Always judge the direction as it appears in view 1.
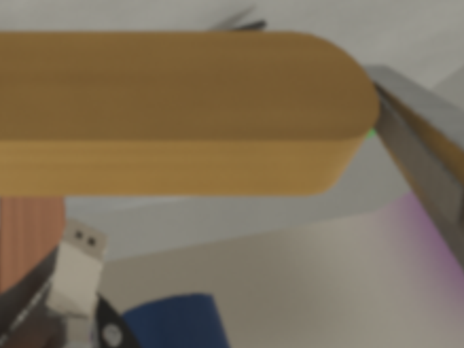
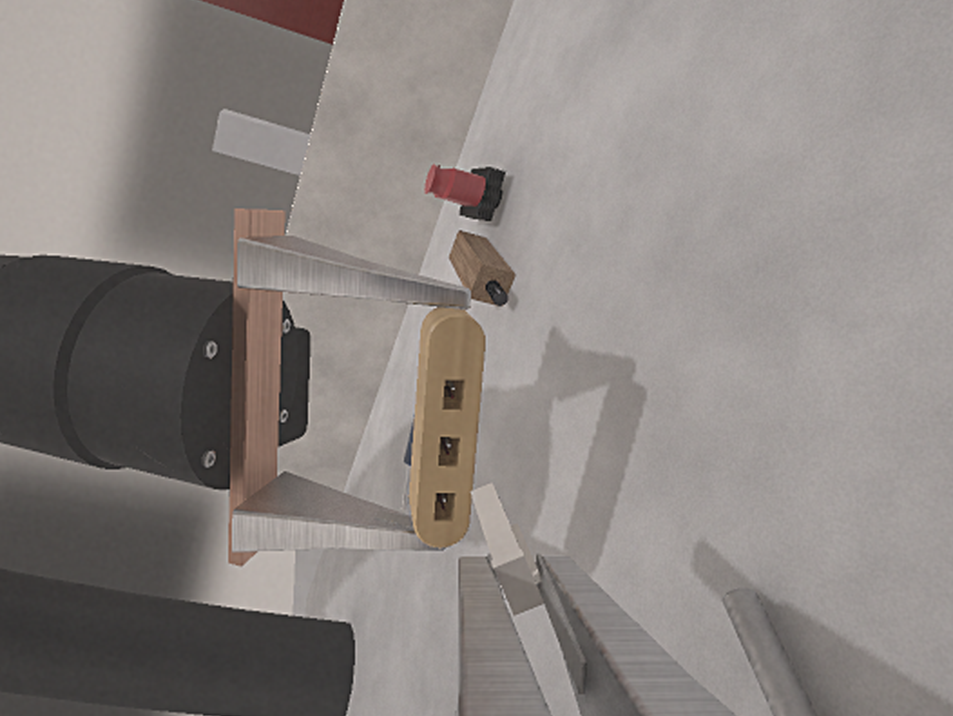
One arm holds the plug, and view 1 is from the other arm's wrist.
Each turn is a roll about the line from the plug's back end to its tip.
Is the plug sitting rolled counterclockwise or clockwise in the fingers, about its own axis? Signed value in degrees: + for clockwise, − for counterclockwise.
24
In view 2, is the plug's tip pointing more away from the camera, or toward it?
away
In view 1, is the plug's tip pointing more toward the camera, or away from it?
toward
